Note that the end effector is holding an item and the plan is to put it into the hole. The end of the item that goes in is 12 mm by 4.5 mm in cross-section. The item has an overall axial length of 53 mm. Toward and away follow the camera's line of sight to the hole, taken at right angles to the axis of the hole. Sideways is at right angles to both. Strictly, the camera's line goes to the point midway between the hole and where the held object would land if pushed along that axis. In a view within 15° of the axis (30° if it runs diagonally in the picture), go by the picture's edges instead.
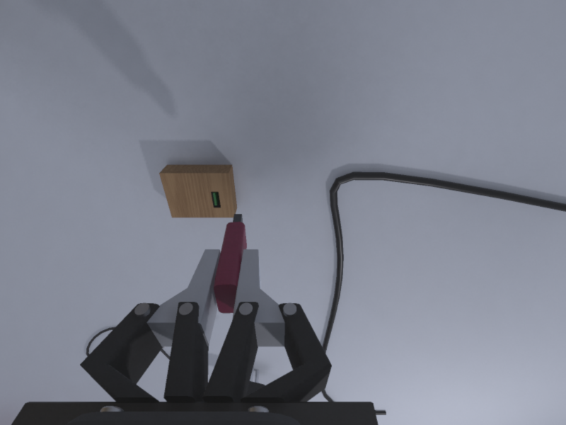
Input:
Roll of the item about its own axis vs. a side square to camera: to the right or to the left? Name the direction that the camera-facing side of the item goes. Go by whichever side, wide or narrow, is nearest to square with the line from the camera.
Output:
Left
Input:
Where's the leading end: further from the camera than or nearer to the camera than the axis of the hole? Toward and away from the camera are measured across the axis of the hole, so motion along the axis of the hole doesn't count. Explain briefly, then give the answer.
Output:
Leading end at (239, 222), hole at (215, 199)
Gap along the axis ≈ 28.8 mm
Pushed straight in, it lands at (245, 197)
Its miss has a component of 11.7 px nearer to the camera
Scale that way ≈ 1.27 px/mm
Offset = 11.7 / 1.27 = 9.2 mm
So: Nearer
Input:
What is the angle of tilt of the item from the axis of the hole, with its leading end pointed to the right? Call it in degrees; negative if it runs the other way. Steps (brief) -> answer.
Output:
Leading end at (239, 222)
50 mm back along its center line: (228, 293)
If it were straight, that would be at (221, 293)
The difference has a component of 6.6 px to the right
At about 2.45 px/mm, that's 6.6 / 2.45 = 2.7 mm
Its rear end leans asin(2.7 / 50) = 3° that way, so its leading end points to the left
So: -3
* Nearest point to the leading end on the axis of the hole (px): (205, 225)
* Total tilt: 3 degrees
